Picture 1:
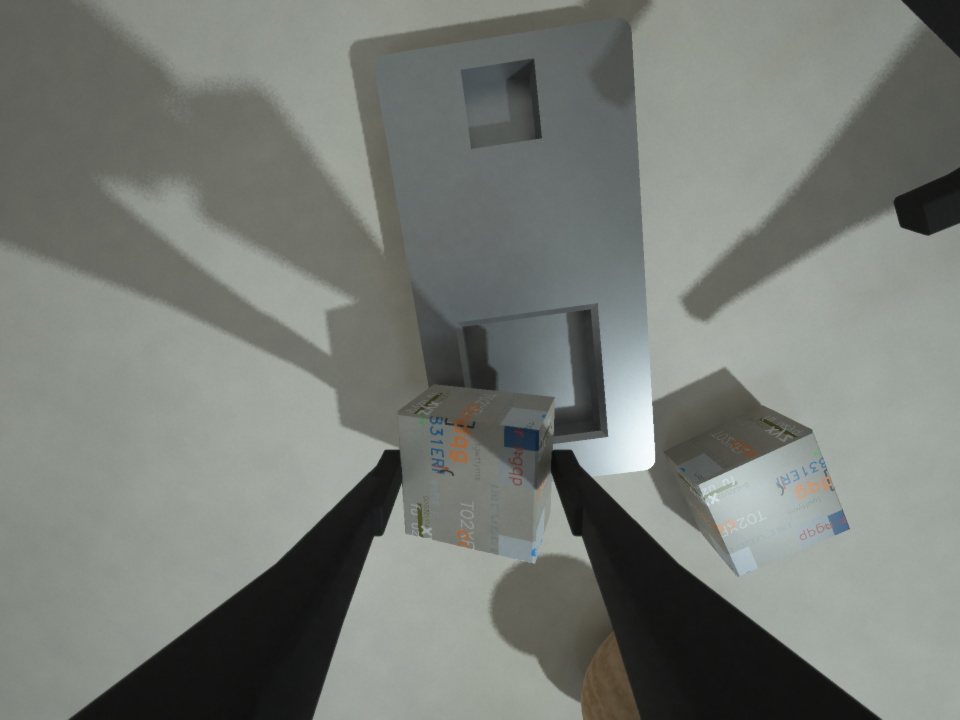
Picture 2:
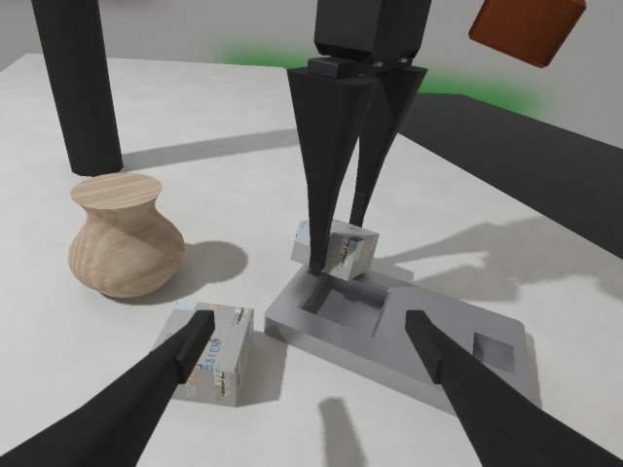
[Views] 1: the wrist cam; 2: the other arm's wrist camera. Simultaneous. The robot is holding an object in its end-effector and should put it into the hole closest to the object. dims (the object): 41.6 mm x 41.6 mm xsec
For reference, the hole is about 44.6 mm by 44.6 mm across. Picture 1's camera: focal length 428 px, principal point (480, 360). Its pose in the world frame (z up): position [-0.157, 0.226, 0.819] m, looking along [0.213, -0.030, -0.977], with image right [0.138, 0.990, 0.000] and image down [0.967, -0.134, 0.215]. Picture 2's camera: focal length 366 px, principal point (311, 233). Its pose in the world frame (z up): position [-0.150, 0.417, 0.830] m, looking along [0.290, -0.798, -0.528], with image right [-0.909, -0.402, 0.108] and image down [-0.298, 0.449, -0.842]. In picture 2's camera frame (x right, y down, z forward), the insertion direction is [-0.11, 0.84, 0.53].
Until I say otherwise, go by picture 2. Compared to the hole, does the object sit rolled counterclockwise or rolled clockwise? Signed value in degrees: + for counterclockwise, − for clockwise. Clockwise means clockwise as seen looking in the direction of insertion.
-8

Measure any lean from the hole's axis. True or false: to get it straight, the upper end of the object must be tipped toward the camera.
True

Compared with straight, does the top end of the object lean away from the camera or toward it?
away

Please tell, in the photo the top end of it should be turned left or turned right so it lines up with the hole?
left

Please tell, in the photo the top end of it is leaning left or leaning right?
right

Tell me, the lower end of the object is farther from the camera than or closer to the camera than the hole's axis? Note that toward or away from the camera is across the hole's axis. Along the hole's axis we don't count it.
Farther

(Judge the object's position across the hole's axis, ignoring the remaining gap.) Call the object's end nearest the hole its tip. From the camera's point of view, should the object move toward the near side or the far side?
Toward the near side.
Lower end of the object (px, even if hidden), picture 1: (492, 446)
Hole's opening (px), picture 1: (534, 381)
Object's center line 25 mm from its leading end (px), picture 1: (467, 485)
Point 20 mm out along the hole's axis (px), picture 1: (542, 398)
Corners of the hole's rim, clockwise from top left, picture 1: (461, 327), (592, 309), (602, 432), (479, 448)
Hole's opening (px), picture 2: (347, 297)
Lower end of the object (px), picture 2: (331, 264)
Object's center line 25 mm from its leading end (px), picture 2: (340, 229)
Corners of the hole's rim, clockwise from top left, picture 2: (328, 268), (389, 289), (371, 334), (301, 306)
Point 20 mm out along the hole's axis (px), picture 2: (352, 273)
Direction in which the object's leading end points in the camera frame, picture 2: [-0.22, 0.95, 0.23]
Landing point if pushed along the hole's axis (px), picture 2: (330, 273)
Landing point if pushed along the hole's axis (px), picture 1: (491, 437)

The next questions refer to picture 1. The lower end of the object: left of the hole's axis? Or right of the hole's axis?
Left

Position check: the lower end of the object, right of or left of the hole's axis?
Left
